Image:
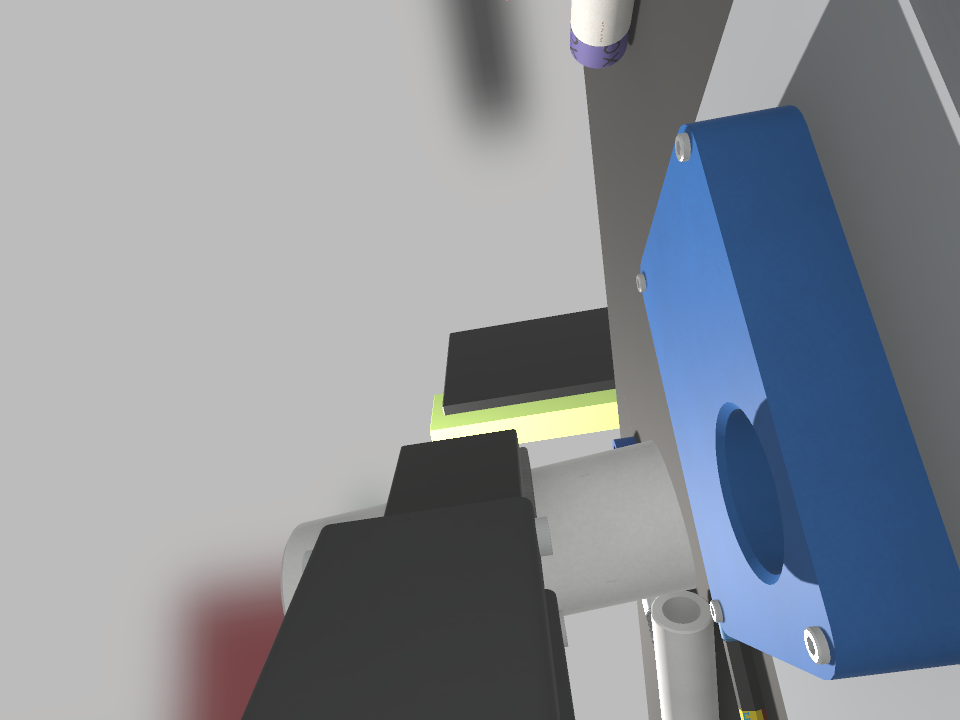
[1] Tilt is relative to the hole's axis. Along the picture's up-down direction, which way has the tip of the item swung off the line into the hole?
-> Upward

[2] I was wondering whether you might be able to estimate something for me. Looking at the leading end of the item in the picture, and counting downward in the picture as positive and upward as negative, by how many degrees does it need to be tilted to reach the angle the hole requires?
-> +4°

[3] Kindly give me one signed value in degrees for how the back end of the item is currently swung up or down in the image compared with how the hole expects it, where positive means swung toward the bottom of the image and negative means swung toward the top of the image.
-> +4°

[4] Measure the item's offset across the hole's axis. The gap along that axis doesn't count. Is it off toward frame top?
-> No

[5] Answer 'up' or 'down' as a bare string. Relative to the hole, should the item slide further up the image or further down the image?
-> up

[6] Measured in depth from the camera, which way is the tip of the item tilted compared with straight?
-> Toward the camera

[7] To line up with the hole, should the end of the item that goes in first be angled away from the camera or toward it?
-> away

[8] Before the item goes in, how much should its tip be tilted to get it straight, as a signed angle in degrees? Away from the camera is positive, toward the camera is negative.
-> +4°
